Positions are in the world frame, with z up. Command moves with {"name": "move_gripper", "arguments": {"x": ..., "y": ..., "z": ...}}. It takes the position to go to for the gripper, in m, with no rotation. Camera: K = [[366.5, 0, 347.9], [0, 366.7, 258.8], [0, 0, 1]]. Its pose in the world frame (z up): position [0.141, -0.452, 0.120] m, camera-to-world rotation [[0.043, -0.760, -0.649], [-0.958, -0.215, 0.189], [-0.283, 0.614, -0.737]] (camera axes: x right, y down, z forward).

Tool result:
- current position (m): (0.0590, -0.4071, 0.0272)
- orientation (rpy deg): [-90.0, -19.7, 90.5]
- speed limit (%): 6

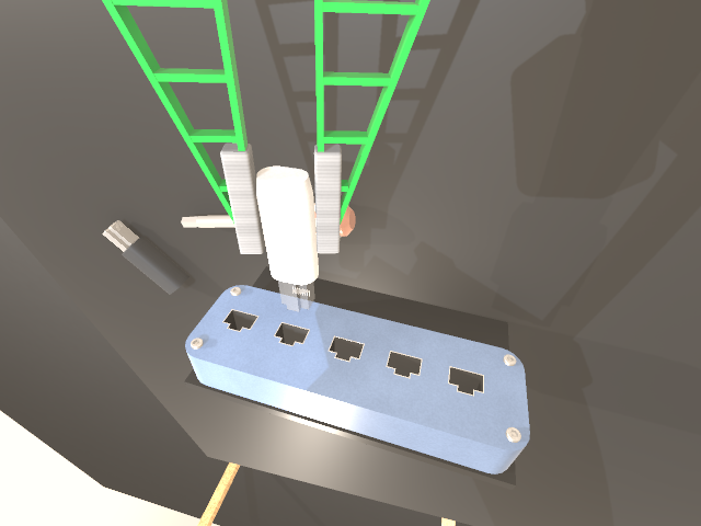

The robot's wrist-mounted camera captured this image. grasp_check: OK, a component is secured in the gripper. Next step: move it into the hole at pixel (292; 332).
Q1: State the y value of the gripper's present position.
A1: -0.4071
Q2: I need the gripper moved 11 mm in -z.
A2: {"name": "move_gripper", "arguments": {"x": 0.0590, "y": -0.4071, "z": 0.0162}}
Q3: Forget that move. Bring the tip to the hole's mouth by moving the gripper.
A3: {"name": "move_gripper", "arguments": {"x": 0.0485, "y": -0.4071, "z": 0.0353}}
